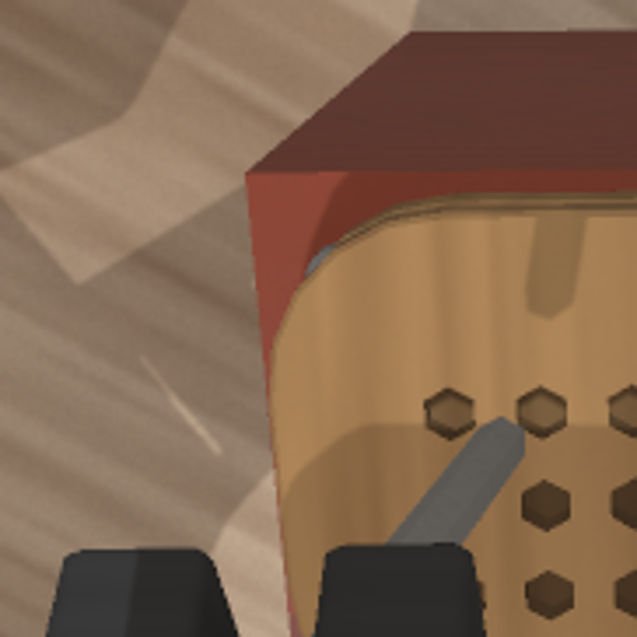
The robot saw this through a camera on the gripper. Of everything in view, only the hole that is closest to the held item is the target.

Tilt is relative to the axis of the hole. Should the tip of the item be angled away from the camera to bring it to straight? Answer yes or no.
yes
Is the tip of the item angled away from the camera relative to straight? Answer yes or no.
no
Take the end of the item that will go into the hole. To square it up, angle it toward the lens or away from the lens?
Away from the lens
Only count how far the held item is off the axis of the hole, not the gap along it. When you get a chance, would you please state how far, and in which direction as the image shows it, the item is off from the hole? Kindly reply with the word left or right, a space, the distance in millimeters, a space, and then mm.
left 2.2 mm
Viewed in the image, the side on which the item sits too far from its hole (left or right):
Left
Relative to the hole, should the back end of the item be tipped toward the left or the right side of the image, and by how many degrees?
Toward the right side, 9 degrees
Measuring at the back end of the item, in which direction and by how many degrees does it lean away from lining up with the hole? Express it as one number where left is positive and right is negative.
+9°
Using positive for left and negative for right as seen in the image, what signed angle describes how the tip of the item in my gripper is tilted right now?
-9°
